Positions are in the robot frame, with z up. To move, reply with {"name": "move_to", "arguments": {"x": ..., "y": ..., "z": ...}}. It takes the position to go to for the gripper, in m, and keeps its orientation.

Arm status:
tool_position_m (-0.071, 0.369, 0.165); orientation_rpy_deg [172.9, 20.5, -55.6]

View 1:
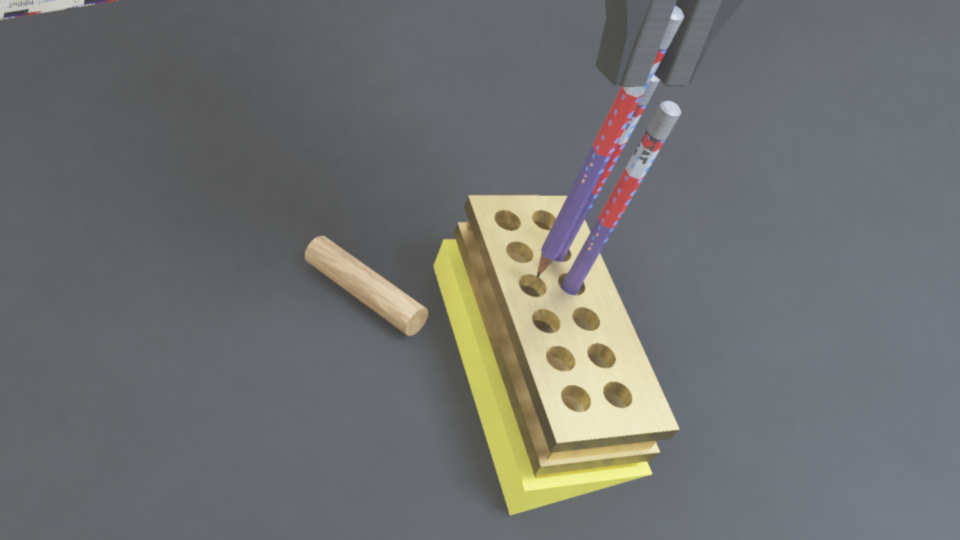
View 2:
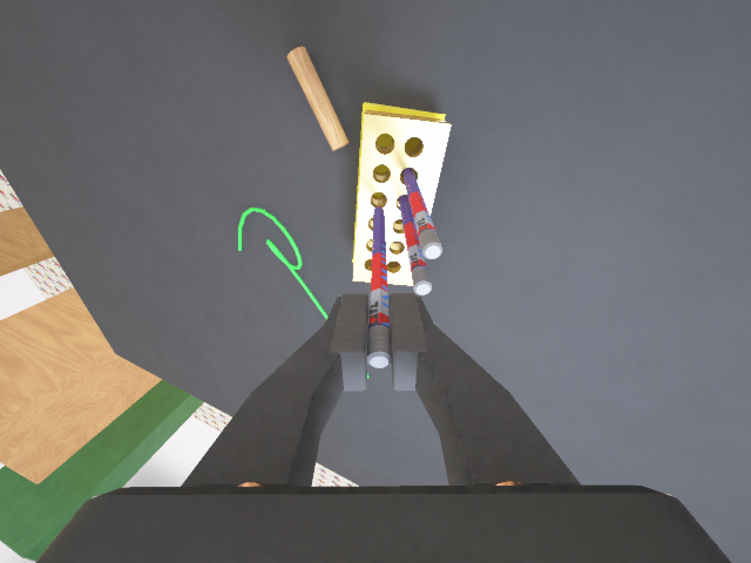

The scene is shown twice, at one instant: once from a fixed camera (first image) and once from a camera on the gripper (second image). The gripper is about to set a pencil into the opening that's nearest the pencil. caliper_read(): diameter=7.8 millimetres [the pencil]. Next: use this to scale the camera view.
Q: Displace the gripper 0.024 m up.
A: {"name": "move_to", "arguments": {"x": -0.071, "y": 0.369, "z": 0.189}}
